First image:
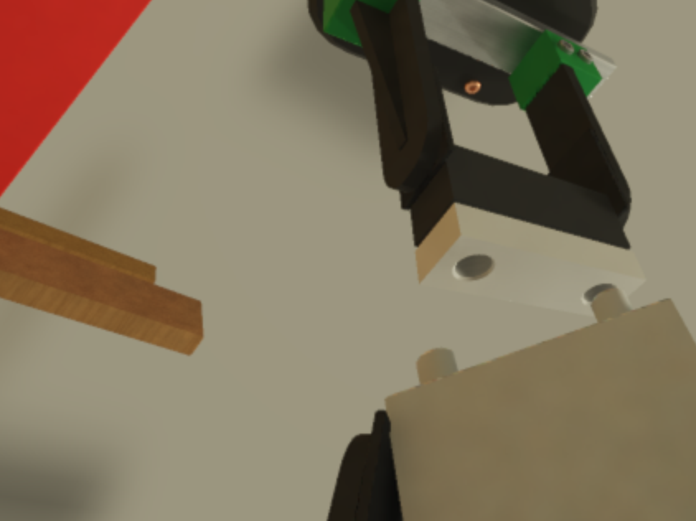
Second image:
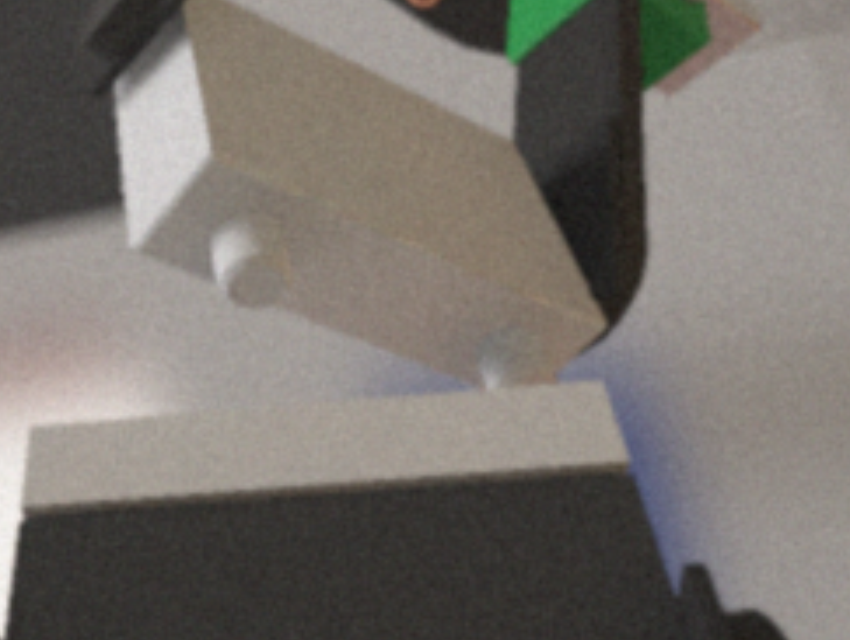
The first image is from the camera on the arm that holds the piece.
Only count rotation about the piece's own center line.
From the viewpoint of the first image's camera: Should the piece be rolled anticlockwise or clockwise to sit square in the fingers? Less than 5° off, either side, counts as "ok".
ok
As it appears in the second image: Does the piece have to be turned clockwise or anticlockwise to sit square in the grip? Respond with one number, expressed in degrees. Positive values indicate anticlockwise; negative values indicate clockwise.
-1.9
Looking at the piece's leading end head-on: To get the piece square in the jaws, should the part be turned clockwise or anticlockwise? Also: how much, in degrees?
1.9° clockwise
